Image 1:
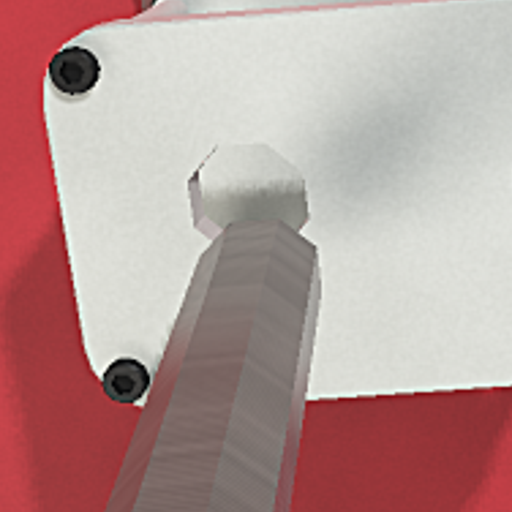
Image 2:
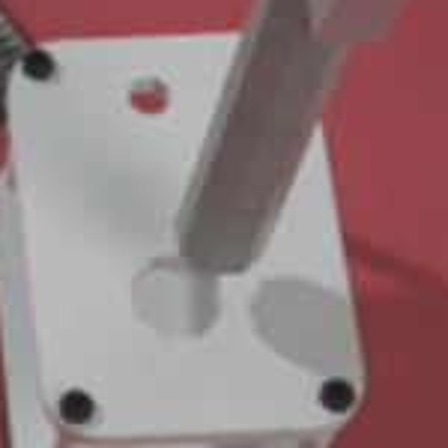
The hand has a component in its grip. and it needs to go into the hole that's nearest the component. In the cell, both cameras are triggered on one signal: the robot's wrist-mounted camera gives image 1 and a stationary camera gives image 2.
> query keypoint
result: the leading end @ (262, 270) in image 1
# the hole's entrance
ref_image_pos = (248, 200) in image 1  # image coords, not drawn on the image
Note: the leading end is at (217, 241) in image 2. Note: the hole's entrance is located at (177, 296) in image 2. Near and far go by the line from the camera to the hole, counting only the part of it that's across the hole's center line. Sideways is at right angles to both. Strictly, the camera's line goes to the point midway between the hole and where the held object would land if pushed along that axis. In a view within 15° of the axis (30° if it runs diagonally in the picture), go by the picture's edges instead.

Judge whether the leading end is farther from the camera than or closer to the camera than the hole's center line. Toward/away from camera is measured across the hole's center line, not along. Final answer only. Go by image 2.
farther

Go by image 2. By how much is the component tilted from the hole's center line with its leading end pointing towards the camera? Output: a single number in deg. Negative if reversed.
+7

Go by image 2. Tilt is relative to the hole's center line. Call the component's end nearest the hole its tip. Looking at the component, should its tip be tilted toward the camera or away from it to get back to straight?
away

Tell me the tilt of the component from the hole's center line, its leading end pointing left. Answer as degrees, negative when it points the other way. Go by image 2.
+1
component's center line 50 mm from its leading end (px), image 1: (205, 492)
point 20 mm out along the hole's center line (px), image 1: (209, 250)
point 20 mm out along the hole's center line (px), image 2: (193, 245)
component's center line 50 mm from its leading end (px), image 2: (285, 65)
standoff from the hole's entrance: 12.9 mm
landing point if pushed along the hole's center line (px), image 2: (206, 274)
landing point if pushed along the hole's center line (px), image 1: (283, 237)
